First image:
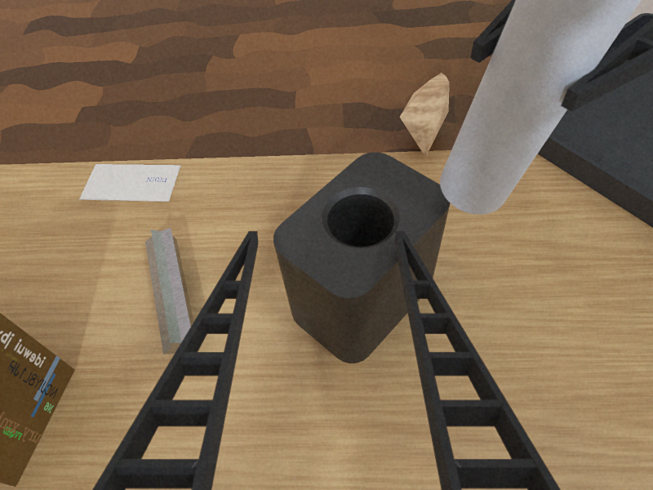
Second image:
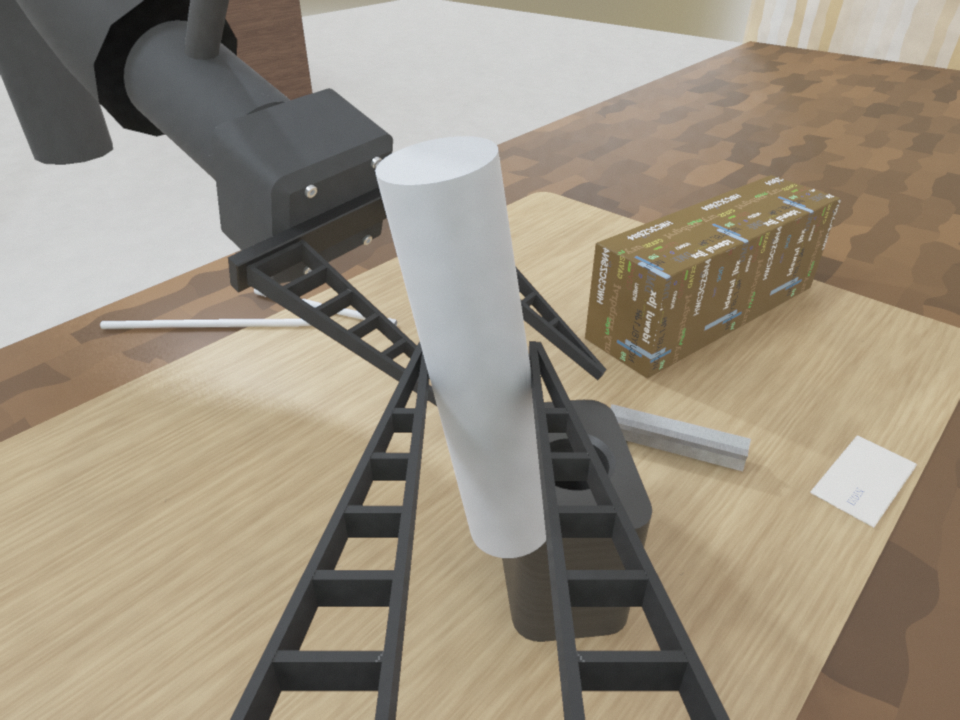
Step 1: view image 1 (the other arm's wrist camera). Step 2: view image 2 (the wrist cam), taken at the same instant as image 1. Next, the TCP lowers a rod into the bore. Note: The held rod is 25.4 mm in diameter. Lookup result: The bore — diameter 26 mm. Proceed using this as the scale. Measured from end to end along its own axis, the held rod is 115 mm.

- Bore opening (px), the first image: [360, 216]
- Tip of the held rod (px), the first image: [473, 185]
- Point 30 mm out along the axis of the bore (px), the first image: [360, 161]
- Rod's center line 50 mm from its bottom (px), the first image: [528, 84]
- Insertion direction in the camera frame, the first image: [0.06, 0.57, 0.82]
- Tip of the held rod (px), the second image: [511, 523]
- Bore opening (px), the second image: [573, 459]
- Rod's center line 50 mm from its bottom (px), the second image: [485, 399]
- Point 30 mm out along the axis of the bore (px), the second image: [580, 394]
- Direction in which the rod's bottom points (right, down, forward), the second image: [0.16, 0.79, 0.59]
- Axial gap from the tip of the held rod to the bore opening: 8.5 mm
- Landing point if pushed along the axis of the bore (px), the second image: [510, 541]
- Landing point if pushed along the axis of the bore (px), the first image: [469, 200]
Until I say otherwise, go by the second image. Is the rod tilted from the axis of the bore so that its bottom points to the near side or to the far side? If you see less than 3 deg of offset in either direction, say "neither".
neither
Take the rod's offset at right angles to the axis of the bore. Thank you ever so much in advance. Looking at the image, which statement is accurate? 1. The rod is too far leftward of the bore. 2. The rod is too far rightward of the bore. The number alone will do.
1
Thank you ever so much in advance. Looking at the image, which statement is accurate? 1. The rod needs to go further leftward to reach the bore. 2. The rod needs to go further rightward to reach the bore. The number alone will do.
2
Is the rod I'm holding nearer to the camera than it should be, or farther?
It's nearer than it should be.
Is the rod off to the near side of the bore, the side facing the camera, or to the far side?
near
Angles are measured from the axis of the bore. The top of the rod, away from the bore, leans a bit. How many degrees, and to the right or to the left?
9° to the left
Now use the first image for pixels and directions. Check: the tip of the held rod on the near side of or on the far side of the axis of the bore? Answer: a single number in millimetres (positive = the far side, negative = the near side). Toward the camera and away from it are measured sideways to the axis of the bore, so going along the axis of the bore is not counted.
14.6
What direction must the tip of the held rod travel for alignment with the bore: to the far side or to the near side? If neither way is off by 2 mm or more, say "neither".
Near side
